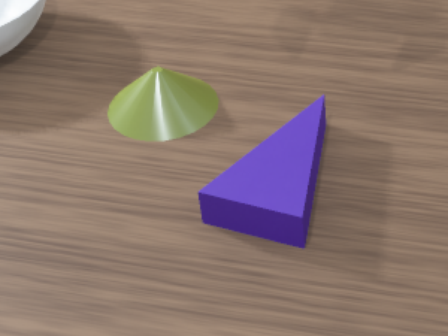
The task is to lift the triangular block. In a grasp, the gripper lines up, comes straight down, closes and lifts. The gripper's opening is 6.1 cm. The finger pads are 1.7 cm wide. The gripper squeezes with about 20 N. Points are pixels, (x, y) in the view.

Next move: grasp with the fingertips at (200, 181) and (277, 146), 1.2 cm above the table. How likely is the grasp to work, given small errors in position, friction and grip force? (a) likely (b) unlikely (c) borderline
b
